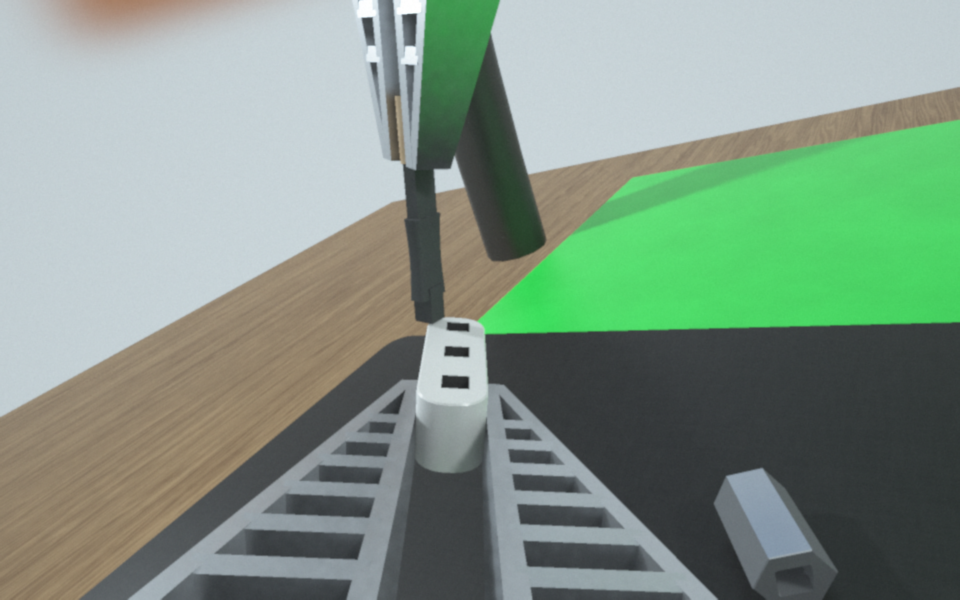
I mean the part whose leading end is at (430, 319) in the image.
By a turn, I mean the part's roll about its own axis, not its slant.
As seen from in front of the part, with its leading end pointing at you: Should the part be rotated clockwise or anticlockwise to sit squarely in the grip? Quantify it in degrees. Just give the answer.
27.0 deg anticlockwise
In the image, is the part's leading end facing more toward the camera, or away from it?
away
